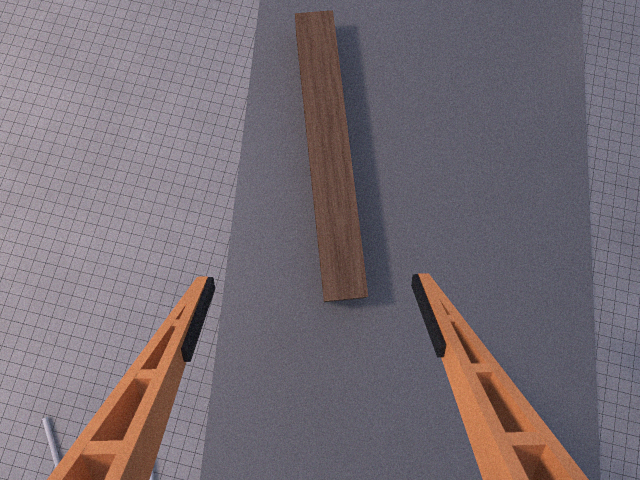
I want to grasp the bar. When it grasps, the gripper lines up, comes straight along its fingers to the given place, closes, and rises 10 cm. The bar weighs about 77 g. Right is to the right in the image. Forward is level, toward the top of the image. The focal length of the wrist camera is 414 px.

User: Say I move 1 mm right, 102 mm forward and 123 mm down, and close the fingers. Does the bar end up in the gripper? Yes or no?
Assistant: Yes

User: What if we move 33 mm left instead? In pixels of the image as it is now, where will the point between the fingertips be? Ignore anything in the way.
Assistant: [226, 281]
